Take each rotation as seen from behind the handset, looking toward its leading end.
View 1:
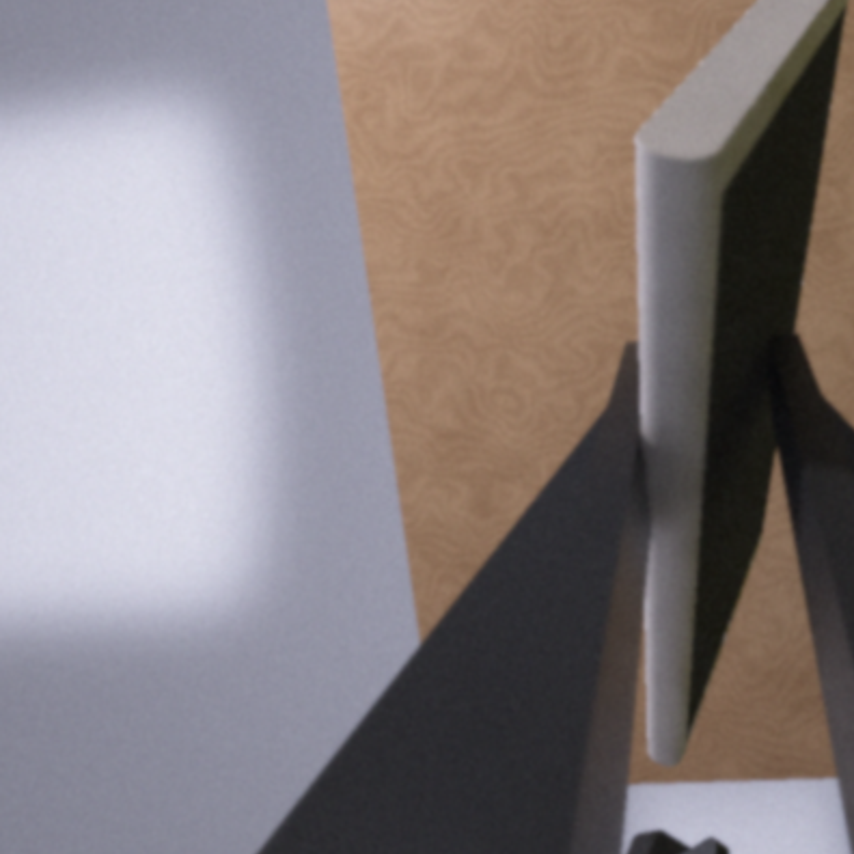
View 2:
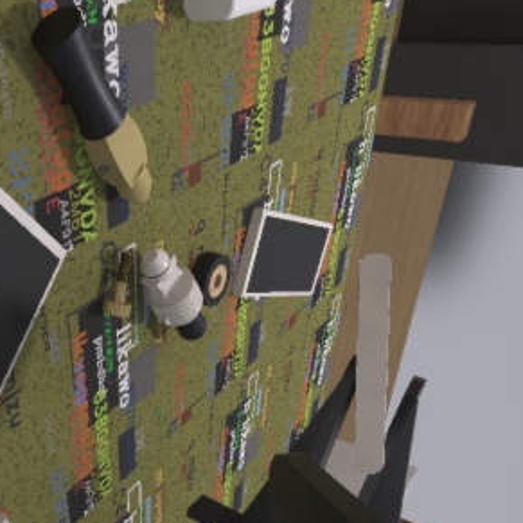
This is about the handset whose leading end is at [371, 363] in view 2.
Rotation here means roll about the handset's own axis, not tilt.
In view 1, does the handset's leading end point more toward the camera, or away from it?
Away
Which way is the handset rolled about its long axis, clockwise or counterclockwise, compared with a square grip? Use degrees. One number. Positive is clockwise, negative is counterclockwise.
22
